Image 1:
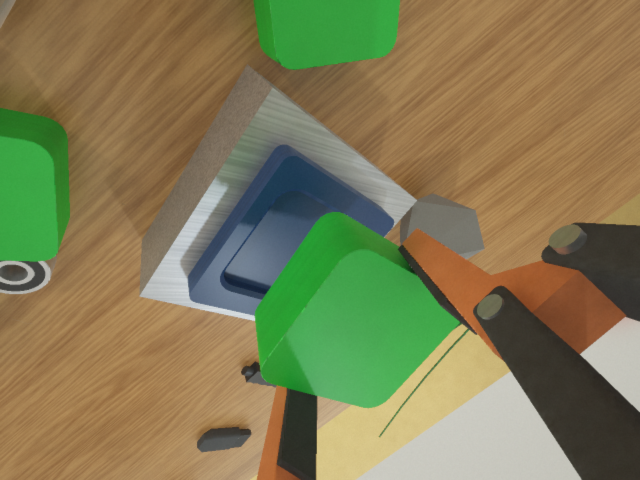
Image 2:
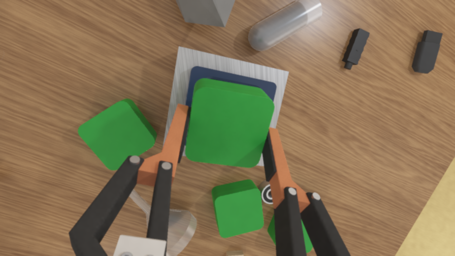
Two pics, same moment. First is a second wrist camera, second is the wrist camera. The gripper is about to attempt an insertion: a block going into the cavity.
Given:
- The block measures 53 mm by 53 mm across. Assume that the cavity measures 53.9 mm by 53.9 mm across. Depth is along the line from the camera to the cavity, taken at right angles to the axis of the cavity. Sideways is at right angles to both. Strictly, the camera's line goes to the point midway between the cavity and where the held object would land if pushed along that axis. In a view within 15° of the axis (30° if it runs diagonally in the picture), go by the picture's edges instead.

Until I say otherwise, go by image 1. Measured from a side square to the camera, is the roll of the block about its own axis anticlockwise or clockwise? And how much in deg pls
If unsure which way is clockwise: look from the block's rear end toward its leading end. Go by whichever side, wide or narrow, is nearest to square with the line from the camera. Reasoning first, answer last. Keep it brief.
Across its leading end, its midline runs from (305, 341) to (385, 238)
Square to the camera, that would run from (281, 324) to (404, 260)
So it's rolled about 31° anticlockwise
Answer: 31° anticlockwise
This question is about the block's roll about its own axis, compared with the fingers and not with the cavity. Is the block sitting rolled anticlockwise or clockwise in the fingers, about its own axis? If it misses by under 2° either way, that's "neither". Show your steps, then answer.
Across its leading end, its midline runs from (305, 341) to (385, 238)
Square in the fingers, that would run from (299, 339) to (390, 241)
So it's rolled about 6° anticlockwise
Answer: Anticlockwise
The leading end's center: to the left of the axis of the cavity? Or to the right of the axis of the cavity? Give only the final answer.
Right
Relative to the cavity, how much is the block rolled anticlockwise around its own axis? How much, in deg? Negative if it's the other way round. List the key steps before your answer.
Across its leading end, its midline runs from (305, 341) to (385, 238)
Matched to the cavity, that would run from (303, 340) to (386, 239)
So it's rolled about 2° anticlockwise
Answer: 2
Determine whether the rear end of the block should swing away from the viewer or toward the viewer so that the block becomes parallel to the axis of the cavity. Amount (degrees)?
13° away
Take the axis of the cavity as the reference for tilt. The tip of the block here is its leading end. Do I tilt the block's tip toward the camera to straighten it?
Yes.
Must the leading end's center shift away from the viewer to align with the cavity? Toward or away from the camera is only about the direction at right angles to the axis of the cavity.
Yes
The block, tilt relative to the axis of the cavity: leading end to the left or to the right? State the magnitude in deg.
3° right
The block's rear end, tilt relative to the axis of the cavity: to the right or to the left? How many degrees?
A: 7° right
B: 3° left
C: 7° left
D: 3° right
B
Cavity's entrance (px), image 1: (299, 257)
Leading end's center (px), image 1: (343, 292)
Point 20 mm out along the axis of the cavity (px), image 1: (315, 287)
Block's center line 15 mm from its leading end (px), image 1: (356, 318)
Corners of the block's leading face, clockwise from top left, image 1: (328, 203), (432, 265), (354, 358), (247, 321)
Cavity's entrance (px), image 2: (228, 113)
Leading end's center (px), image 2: (225, 116)
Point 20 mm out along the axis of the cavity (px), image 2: (233, 116)
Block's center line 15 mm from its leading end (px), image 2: (227, 124)
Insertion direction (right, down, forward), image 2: [-0.20, -0.21, 0.96]
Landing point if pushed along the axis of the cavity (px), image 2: (218, 110)
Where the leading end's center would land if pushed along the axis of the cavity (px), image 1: (313, 242)
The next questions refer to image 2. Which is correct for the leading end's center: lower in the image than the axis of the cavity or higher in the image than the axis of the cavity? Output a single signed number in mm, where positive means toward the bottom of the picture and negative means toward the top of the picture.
-2.3
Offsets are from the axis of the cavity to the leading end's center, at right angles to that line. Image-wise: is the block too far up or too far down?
Too far up
